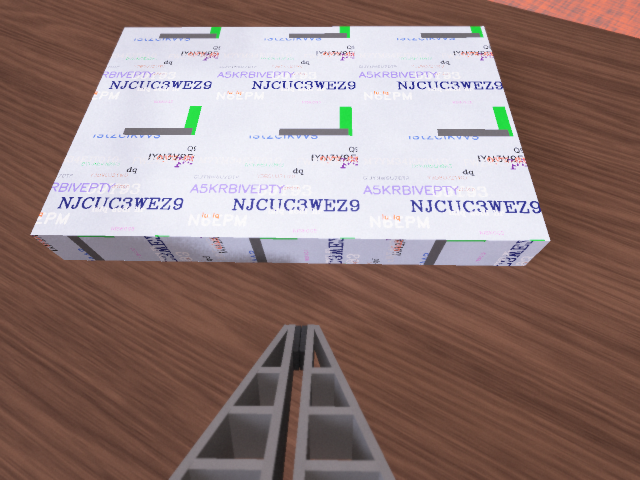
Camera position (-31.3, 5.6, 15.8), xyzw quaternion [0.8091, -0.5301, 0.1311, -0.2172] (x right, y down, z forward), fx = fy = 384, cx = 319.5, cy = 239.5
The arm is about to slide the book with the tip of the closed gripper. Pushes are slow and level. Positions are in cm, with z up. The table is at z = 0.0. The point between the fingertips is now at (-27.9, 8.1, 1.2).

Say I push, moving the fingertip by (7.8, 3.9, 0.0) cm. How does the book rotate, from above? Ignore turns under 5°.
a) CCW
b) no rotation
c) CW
b

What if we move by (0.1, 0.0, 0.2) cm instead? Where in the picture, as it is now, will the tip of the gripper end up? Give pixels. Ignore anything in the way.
(303, 329)

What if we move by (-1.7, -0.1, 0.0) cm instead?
(284, 379)

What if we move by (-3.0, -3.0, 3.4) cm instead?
(349, 448)
